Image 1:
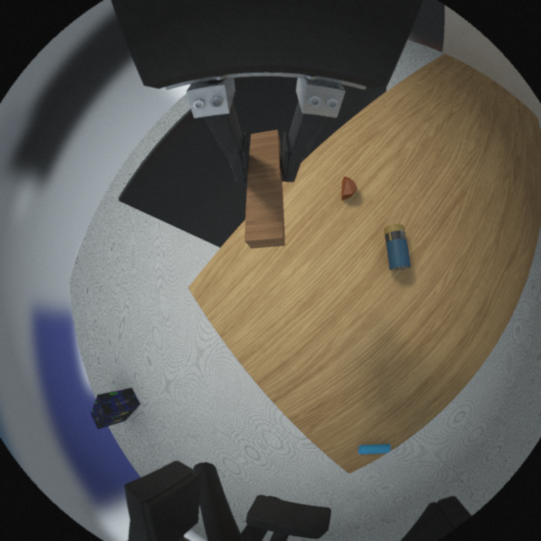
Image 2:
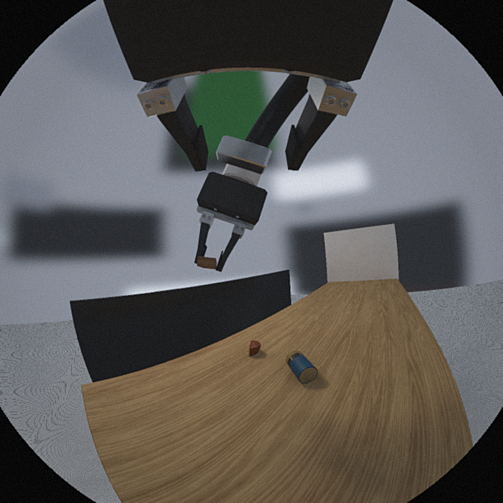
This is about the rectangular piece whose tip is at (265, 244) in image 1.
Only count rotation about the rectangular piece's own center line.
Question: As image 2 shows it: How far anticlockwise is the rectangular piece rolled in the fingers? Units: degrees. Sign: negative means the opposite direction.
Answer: 12.3
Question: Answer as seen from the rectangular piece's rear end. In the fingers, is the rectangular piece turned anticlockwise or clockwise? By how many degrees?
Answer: 12.3° clockwise
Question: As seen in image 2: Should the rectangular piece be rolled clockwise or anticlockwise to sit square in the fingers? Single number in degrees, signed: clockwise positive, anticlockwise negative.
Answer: 12.3
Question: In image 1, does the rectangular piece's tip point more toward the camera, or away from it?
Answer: toward
